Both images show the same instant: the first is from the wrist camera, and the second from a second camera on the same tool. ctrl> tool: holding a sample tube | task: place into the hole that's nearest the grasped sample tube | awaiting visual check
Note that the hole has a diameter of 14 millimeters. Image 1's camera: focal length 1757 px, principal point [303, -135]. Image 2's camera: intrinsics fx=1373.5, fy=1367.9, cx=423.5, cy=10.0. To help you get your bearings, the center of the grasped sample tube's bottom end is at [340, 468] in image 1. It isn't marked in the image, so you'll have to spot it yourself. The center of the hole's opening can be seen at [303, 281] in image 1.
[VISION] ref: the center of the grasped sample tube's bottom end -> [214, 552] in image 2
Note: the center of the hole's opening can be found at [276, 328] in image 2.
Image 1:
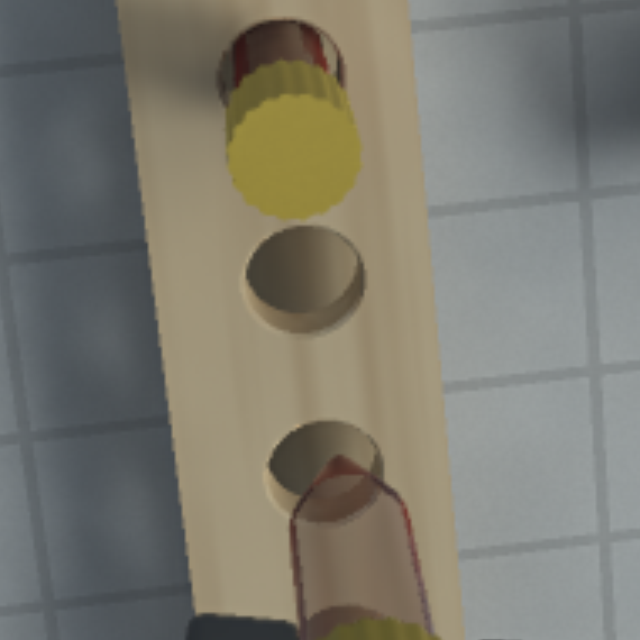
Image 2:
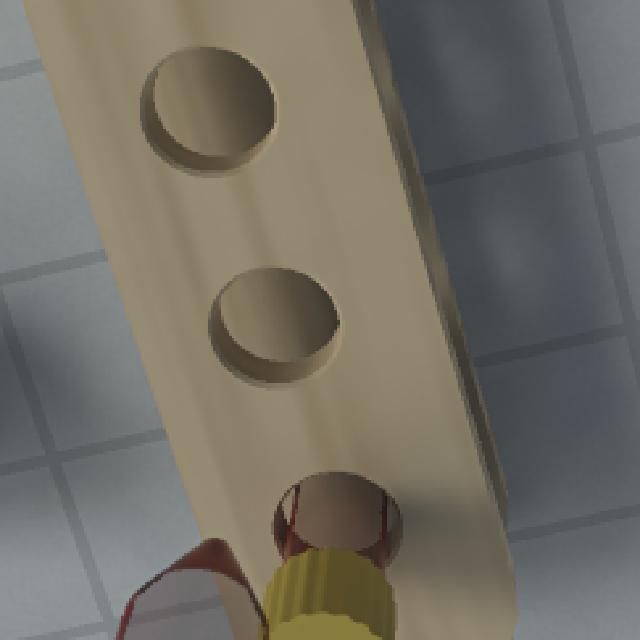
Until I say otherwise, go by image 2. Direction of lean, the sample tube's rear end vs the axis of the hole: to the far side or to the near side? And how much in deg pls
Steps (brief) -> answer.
If it were straight, the sample tube would be seen about 35° from end-on
It's seen about 35° from end-on
Its rear end leans 35 - 35 = 0°
Answer: 0°
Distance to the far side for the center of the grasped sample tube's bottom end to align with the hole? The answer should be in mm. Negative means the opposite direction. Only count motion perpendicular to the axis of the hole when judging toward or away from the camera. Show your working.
Image 2: leading end at [214, 552], hole at [276, 328]
Image 1: leading end at [340, 468], hole at [303, 281]
Let g be the gap along the axis, d the offset away from image 2's camera, and s the offset to the right in image 2
s ≈ -0.6 mm
In image 2 it looks 18.6 mm out along the axis: 0.45 g + 0.89 d = 18.6
In image 1 it looks 17.9 mm out along the axis: 0.45 g - 0.77 d - 0.46 s = 17.9
Solving: g = 40.2 mm, d = 0.6 mm
Answer: -0.6
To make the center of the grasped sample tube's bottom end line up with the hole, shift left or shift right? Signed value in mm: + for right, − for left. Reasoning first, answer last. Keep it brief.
Leading end at [214, 552], hole at [276, 328]
Gap along the axis ≈ 40.4 mm
Pushed straight in, it lands at [269, 330]
Its miss has a component of 5.6 px left
Scale that way ≈ 9.05 px/mm
Offset = 5.6 / 9.05 = 0.6 mm
Answer: 0.6
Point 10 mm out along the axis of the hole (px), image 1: [309, 321]
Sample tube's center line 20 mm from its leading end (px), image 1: [360, 597]
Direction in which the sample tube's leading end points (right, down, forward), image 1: [-0.07, -0.22, 0.97]
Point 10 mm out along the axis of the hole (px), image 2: [265, 371]
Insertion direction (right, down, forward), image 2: [0.00, -0.22, 0.97]
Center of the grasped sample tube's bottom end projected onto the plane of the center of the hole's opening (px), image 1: [309, 280]
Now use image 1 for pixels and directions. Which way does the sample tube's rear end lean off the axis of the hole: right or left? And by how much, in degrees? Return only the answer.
0°
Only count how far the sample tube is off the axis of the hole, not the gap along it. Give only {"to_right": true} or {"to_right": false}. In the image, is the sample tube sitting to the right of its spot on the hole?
{"to_right": true}
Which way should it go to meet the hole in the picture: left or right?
Left
